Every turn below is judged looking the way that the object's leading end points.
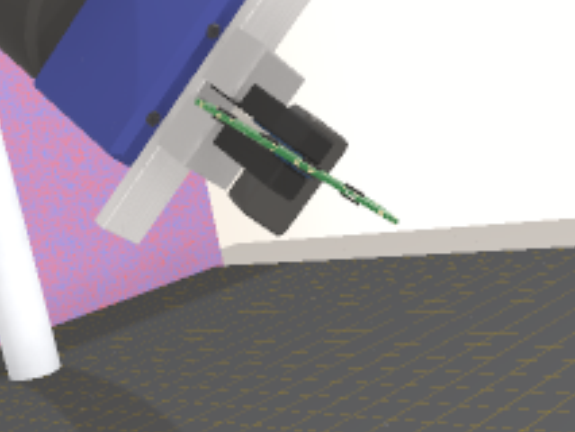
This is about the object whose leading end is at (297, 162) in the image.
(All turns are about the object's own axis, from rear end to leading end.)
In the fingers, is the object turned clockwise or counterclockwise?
clockwise
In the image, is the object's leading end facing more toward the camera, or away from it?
toward
